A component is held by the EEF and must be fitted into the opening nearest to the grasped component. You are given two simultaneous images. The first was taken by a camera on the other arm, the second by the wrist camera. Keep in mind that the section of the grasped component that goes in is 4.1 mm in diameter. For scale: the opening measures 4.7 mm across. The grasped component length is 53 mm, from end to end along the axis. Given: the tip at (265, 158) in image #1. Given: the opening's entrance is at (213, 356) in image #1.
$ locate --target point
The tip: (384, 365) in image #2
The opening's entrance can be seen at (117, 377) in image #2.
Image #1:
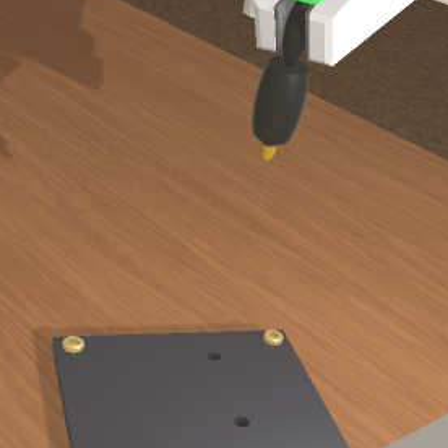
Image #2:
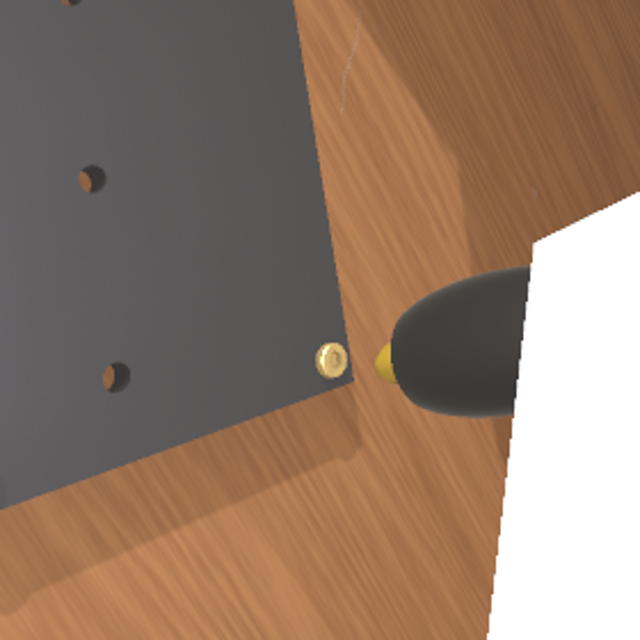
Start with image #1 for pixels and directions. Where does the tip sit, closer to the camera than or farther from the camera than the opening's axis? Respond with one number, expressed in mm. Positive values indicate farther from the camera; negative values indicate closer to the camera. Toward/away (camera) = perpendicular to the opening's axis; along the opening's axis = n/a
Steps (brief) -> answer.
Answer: Image #1: tip at (265, 158), opening at (213, 356)
Image #2: tip at (384, 365), opening at (117, 377)
Let g be the gap along the axis, d the offset away from image #1's camera, and s the offset to the right in image #1
s ≈ 4.6 mm
In image #1 it looks 53.7 mm out along the axis: 0.82 g + 0.58 d - 0.01 s = 53.7
In image #2 it looks -1.4 mm across the axis (down is positive): 0.99 d - 0.11 s = -1.4
Solving: g = 66.2 mm, d = -0.9 mm
So: -0.9

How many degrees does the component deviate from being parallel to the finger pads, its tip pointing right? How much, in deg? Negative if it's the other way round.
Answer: -8

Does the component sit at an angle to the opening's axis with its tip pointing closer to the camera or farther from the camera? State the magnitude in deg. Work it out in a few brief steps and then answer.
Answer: If it were straight, the component would be seen about 69° from end-on
It's seen about 63° from end-on
Its tail end leans 69 - 63 = 6° closer to the camera, so its tip points farther from the camera
So: farther, 6°

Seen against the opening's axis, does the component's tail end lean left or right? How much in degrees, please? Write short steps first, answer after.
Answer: Tip at (265, 158)
30 mm back along its center line: (293, 45)
If it were straight, that would be at (287, 39)
The difference has a component of 6.9 px right
At about 4.18 px/mm, that's 6.9 / 4.18 = 1.7 mm
Its tail end leans asin(1.7 / 30) = 3° that way, so its tip points left
So: right, 3°
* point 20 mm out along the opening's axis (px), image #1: (222, 302)
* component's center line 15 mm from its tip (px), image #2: (491, 343)
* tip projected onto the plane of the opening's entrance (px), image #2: (91, 367)
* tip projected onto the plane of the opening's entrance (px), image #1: (227, 360)
